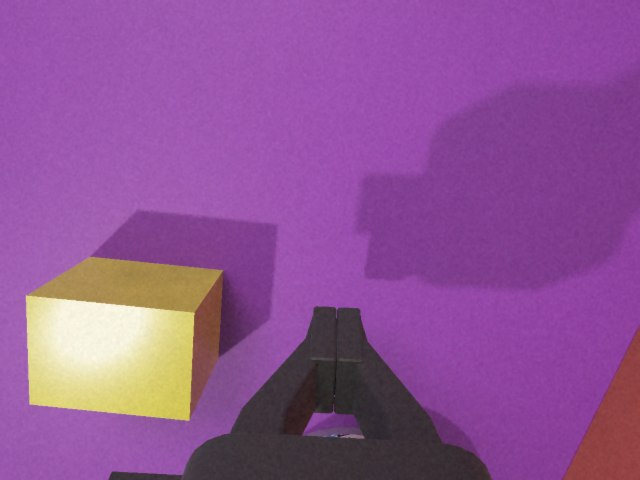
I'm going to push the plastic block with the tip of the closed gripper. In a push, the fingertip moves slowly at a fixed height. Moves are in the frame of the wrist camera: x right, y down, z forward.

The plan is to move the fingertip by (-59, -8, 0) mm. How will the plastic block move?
It slides, and turns counterclockwise by about 15° (seen from above).

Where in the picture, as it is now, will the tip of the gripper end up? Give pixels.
(155, 308)

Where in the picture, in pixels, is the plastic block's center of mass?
(135, 331)

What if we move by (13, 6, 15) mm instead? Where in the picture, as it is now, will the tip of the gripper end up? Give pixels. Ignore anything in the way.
(371, 342)

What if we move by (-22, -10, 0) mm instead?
(266, 299)
